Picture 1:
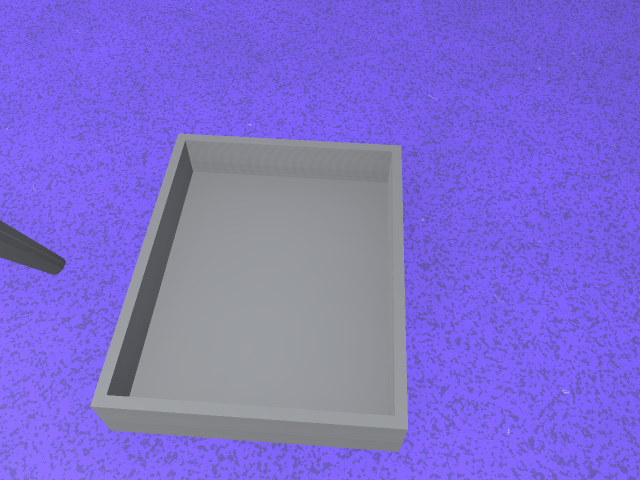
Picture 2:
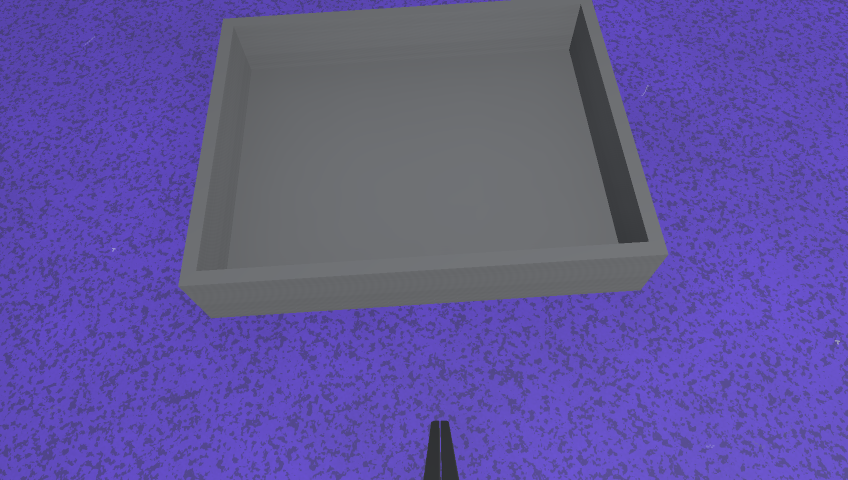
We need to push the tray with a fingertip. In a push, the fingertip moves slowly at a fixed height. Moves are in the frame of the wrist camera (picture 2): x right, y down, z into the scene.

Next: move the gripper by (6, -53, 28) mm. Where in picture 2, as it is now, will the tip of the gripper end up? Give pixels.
(458, 223)

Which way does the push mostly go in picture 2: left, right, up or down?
up

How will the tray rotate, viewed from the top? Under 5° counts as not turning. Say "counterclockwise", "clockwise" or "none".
counterclockwise
